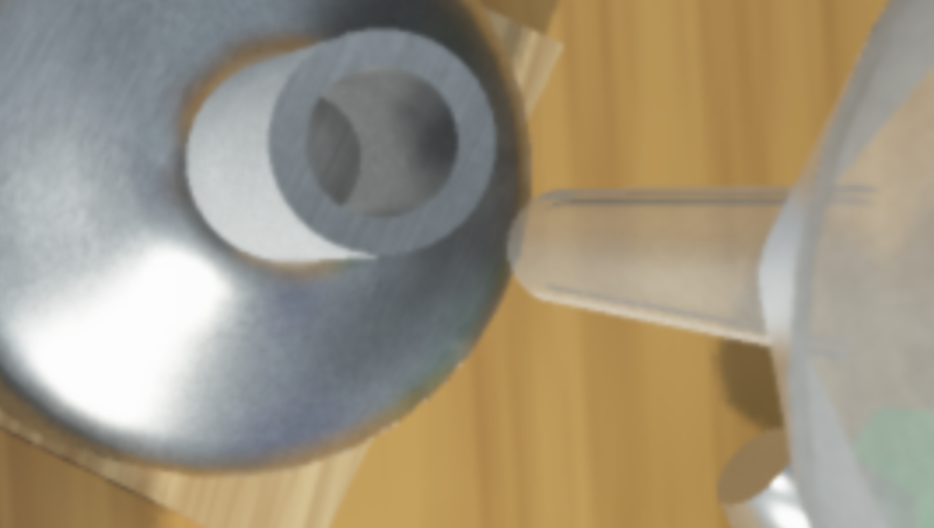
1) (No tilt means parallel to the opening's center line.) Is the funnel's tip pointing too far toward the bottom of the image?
No
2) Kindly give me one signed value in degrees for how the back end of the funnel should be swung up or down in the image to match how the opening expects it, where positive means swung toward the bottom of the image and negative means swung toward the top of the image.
-5.5°
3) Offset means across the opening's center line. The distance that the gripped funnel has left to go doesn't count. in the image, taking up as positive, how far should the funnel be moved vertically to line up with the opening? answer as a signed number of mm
+10 mm
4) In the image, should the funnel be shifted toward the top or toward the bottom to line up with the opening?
Toward the top
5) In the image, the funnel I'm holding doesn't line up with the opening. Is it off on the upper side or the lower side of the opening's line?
lower
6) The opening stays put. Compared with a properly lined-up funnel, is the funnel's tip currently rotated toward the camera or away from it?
The tip is rotated 3.5° toward the camera.
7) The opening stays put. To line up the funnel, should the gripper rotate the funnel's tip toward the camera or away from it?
Rotate the tip 3.5° away from the camera.
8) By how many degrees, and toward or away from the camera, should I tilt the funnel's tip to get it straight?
3.5 degrees, away from the camera.
